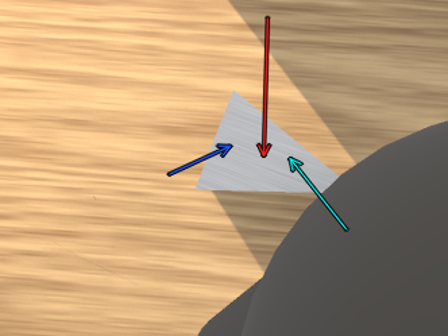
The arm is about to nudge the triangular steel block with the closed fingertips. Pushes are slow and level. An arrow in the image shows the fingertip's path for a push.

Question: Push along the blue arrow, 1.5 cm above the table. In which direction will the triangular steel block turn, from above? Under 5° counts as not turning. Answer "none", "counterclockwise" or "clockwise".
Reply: clockwise
